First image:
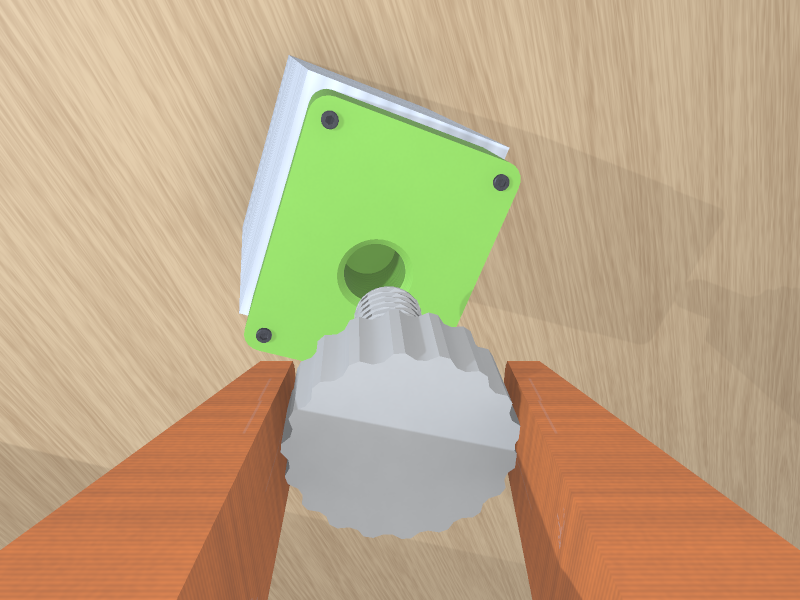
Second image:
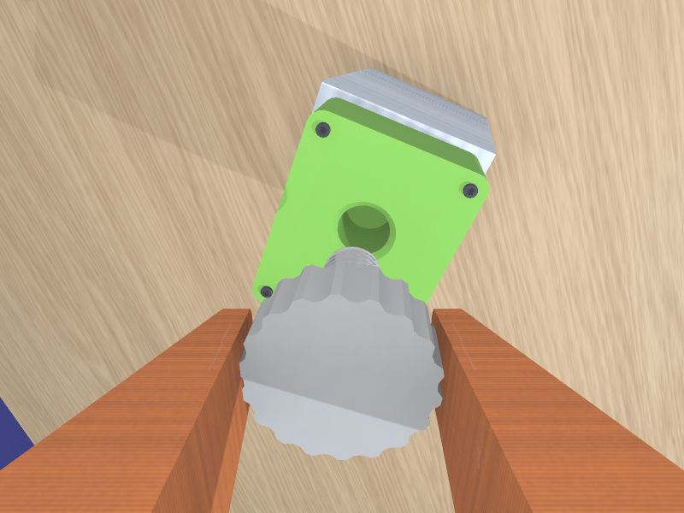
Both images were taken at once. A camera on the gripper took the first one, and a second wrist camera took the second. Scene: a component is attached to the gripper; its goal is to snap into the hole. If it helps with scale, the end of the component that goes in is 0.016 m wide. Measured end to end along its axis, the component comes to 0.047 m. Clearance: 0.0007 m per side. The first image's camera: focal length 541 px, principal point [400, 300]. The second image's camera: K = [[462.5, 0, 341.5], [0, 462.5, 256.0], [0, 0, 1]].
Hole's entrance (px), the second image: [362, 232]

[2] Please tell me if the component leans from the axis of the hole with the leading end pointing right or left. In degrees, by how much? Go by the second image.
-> Left, 3 degrees

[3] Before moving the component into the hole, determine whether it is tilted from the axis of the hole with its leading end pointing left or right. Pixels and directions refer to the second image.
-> Left
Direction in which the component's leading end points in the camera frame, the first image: [-0.07, -0.45, 0.89]
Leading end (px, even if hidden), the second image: [352, 271]
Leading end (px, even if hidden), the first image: [387, 314]
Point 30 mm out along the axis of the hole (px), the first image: [389, 324]
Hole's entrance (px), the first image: [375, 275]
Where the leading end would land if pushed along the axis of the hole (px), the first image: [376, 274]

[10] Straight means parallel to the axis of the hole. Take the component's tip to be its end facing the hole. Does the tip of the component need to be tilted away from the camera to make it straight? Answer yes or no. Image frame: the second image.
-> no

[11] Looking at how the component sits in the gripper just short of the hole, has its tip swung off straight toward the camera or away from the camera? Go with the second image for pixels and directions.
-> Its tip has swung 3° away from the camera.
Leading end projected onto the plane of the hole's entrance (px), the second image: [362, 233]
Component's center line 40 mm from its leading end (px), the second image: [341, 361]
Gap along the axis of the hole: 0.0256 m
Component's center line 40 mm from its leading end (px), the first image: [400, 426]
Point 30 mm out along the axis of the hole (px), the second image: [351, 278]
